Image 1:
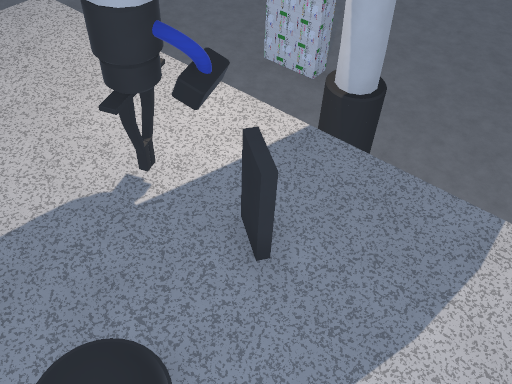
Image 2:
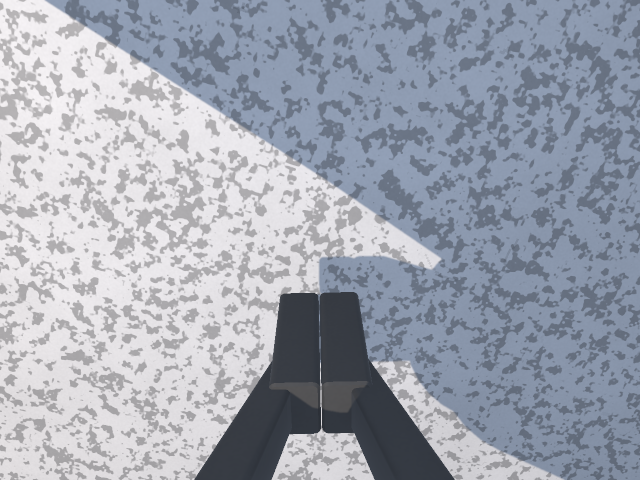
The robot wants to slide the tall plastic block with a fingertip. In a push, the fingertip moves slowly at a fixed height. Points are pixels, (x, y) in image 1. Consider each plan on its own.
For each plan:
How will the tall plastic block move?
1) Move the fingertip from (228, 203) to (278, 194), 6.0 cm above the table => It starts to tip over.
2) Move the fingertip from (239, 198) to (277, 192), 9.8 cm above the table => It starts to tip over.
